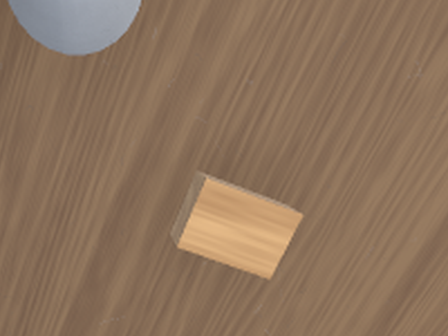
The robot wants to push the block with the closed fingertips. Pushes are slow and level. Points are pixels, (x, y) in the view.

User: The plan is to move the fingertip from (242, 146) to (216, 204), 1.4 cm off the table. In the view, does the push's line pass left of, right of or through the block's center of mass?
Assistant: Left of it

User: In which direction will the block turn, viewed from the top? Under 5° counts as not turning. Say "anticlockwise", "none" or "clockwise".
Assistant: anticlockwise
